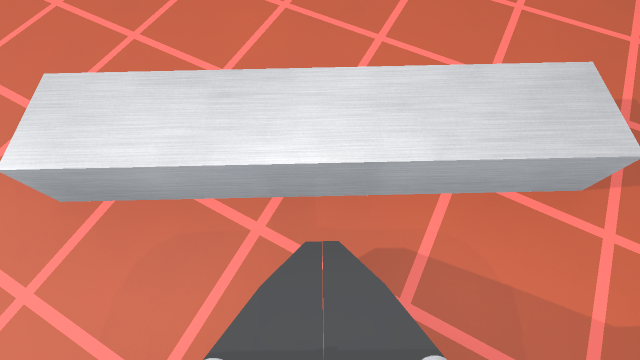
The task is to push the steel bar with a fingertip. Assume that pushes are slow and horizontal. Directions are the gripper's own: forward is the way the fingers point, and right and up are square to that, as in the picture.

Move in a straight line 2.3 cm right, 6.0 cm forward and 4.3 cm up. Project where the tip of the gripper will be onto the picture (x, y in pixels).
(372, 81)

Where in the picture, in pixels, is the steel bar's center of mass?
(319, 133)

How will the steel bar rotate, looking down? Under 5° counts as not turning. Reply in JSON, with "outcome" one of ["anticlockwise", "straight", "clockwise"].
{"outcome": "anticlockwise"}

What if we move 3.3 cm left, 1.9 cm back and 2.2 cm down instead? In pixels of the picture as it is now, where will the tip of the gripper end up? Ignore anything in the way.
(218, 347)

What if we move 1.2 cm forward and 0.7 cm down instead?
(322, 243)

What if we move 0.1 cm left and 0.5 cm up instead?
(320, 240)
